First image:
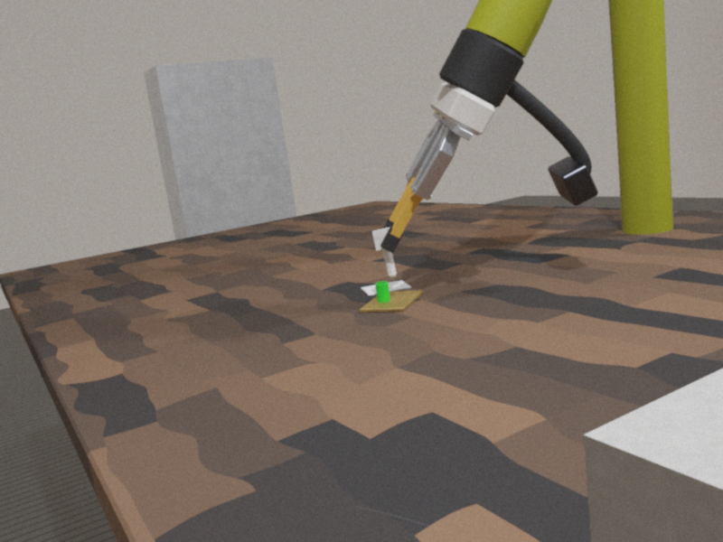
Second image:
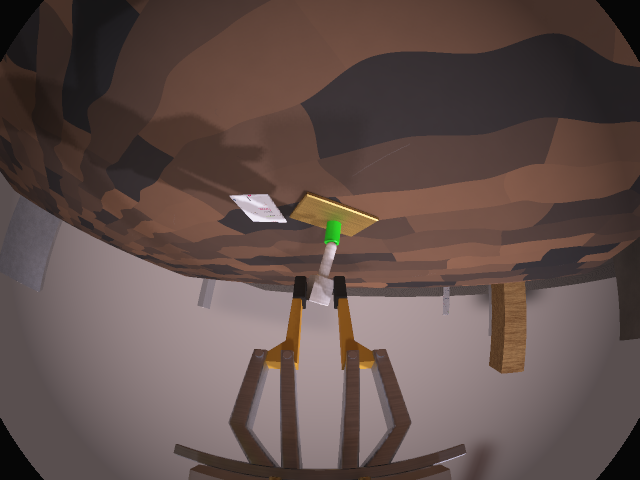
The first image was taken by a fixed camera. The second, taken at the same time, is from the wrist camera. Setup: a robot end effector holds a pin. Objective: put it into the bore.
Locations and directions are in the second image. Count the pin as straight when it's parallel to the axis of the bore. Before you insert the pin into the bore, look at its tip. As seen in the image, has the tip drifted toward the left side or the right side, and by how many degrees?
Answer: The right side, 8 degrees

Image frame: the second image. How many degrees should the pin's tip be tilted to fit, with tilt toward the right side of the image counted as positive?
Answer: -8°

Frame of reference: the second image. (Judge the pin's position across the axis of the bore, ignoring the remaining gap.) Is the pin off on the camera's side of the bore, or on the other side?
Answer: the camera's side

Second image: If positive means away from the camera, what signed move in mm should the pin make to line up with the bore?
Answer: +11.2 mm

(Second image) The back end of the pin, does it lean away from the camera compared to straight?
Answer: Yes

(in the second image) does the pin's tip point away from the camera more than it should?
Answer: no

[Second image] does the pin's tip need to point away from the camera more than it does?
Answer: yes
